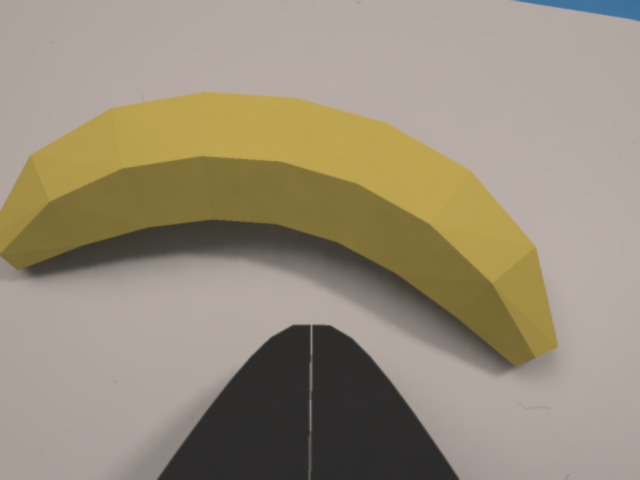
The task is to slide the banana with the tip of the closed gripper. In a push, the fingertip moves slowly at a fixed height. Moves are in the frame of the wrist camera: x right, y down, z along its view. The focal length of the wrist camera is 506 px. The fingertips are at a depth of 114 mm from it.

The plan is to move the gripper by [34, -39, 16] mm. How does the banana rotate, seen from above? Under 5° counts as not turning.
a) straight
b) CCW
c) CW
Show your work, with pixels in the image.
The push goes from [311, 356] to [445, 189].
In the image, it goes mostly up.
The center of mass is at [284, 192].
The push's line passes right of the center of mass.
Pushing up, right of the center of mass, turns it counterclockwise.
Answer: b
